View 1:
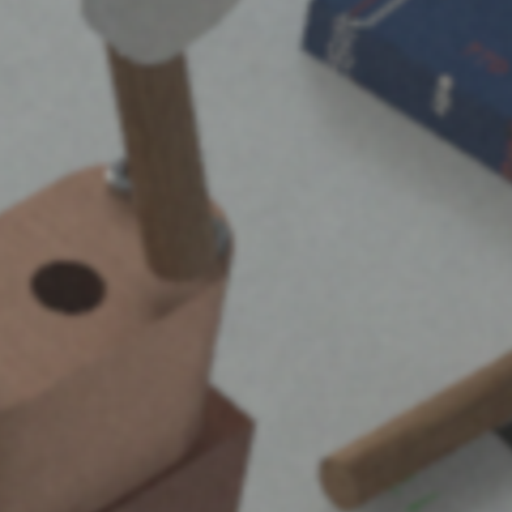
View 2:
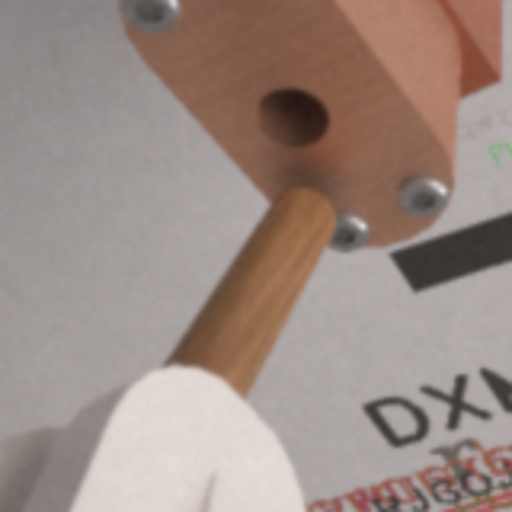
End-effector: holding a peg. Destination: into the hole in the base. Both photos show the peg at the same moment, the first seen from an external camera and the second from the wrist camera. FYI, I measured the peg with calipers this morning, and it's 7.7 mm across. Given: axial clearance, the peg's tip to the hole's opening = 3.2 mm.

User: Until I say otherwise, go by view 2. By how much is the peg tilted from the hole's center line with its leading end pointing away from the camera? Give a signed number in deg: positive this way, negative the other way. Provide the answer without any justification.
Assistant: 12.9
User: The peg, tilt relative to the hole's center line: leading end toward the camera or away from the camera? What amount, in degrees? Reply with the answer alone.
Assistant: Away, 12.9°
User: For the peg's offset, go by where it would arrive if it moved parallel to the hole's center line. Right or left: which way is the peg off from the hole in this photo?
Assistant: It's off to the right.
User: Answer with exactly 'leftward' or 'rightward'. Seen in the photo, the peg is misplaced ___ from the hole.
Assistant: rightward
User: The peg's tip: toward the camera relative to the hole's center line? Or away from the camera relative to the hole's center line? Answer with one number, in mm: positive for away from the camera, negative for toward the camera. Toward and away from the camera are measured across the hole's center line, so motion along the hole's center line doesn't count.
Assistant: 11
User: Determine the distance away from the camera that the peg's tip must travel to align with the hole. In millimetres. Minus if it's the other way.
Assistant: -11
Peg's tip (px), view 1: (180, 252)
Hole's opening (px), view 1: (68, 287)
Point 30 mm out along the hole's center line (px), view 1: (101, 72)
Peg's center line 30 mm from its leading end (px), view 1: (149, 73)
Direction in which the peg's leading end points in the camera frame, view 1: [0.16, 0.50, 0.85]
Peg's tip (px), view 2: (302, 218)
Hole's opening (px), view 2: (292, 118)
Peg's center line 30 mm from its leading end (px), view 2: (215, 364)
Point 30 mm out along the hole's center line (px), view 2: (246, 317)
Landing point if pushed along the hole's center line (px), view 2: (306, 200)
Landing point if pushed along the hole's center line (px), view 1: (176, 273)
